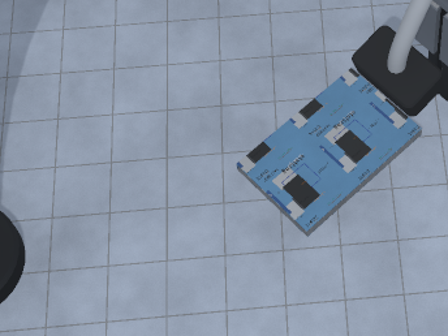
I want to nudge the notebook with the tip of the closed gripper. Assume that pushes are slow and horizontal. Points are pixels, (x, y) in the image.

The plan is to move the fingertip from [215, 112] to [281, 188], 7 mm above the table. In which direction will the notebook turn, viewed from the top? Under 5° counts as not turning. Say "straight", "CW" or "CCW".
CCW
